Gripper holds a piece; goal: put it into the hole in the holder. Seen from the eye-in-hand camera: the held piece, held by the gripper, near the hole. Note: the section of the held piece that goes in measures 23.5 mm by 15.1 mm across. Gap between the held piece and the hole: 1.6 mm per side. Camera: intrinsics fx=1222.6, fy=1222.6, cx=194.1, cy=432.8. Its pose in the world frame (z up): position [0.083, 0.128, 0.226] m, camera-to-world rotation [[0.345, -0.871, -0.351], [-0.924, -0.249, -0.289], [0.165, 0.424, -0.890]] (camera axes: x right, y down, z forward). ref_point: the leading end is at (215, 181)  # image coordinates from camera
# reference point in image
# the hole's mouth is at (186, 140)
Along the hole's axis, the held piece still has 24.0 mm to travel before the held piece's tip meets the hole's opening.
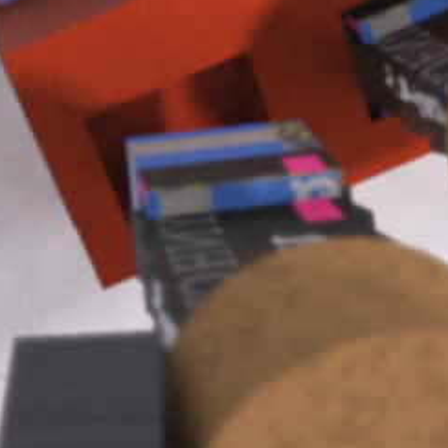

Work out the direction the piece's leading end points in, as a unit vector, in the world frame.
[0.05, -0.01, -1.00]

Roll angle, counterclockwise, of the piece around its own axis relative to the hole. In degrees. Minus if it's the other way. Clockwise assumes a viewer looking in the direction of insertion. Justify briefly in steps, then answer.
Across its leading end, its midline runs from (135, 190) to (295, 172)
Matched to the hole, that would run from (140, 211) to (291, 150)
So it's rolled about 16° clockwise
Answer: -16

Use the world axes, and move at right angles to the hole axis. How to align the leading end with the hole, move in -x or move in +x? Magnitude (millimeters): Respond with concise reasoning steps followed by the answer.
Move right ≈ 0.3 mm, along [0.36, -0.93, -0.02]
Move down in the image ≈ 1.1 mm, along [-0.93, -0.36, -0.07]
x: 0.3 × 0.36 + 1.1 × -0.93 = -0.9 mm
Answer: 0.9 mm -x

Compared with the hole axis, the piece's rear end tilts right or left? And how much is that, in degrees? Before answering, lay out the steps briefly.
Leading end at (215, 181)
50 mm back along its center line: (291, 323)
If it were straight, that would be at (314, 329)
The difference has a component of 23.3 px left
At about 9.49 px/mm, that's 23.3 / 9.49 = 2.5 mm
Its rear end leans asin(2.5 / 50) = 3° that way, so its leading end points right
Answer: 3° left

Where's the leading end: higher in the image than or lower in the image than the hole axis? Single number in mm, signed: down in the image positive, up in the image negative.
-1.1

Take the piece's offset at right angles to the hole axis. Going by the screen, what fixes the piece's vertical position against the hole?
Bring it lower

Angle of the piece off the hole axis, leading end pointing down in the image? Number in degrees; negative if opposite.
1

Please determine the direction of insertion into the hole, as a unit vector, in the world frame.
[0.05, 0.05, -1.00]

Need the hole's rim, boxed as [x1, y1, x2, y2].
[83, 50, 283, 226]

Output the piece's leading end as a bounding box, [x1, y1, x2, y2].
[129, 120, 296, 240]

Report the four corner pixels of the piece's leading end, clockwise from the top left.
(129, 138), (293, 120), (296, 221), (139, 240)

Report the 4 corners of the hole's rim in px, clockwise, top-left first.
(83, 119), (247, 50), (283, 160), (127, 226)

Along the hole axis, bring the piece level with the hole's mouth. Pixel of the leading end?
(184, 133)
